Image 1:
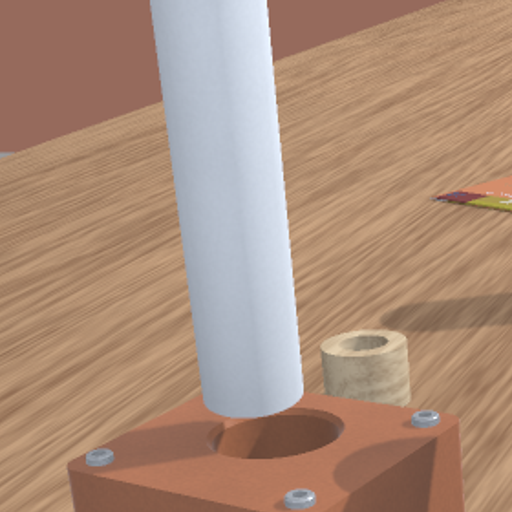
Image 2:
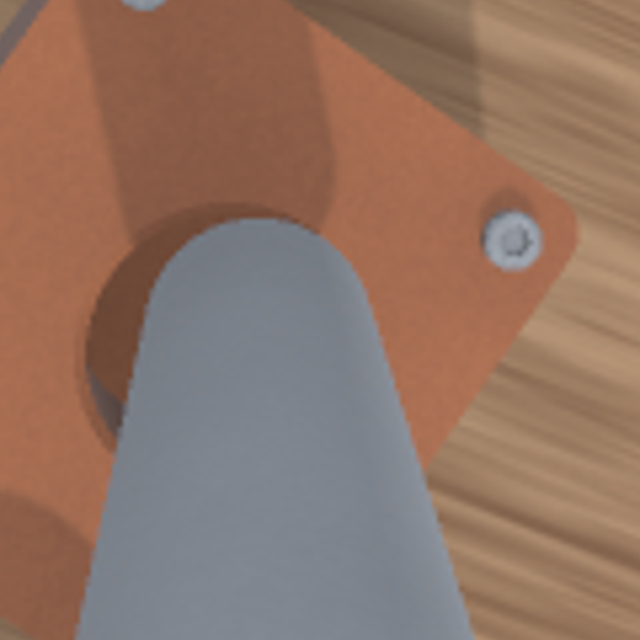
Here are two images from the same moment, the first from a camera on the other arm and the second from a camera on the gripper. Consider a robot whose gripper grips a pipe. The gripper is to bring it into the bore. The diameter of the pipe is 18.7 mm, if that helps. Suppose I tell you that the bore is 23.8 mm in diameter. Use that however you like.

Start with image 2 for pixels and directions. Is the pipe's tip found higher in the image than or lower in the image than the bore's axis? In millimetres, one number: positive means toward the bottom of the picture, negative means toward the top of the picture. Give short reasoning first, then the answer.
Tip at (258, 331), bore at (226, 353)
Gap along the axis ≈ 7.2 mm
Pushed straight in, it lands at (246, 314)
Its miss has a component of 38.8 px toward the top of the picture
Scale that way ≈ 11.63 px/mm
Offset = 38.8 / 11.63 = 3.3 mm
=> -3.3
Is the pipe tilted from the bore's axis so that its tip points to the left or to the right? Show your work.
Tip at (258, 331)
50 mm back along its center line: (267, 515)
If it were straight, that would be at (381, 503)
The difference has a component of 113.5 px to the left
At about 17.03 px/mm, that's 113.5 / 17.03 = 6.7 mm
Its tail end leans asin(6.7 / 50) = 8° that way, so its tip points to the right
=> right
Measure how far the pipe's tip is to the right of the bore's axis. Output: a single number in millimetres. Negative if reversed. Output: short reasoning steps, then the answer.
Tip at (258, 331), bore at (226, 353)
Gap along the axis ≈ 7.2 mm
Pushed straight in, it lands at (246, 314)
Its miss has a component of 20.6 px to the right
Scale that way ≈ 11.63 px/mm
Offset = 20.6 / 11.63 = 1.8 mm
=> 1.8
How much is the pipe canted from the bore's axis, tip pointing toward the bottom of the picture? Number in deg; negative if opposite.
-1
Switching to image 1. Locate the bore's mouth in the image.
(275, 432)
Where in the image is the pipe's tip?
(253, 394)
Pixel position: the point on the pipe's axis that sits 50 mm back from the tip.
(223, 130)
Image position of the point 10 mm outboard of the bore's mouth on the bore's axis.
(269, 381)
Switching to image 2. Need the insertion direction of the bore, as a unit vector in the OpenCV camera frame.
[-0.12, -0.04, 0.99]
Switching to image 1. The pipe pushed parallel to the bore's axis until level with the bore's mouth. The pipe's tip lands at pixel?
(257, 430)
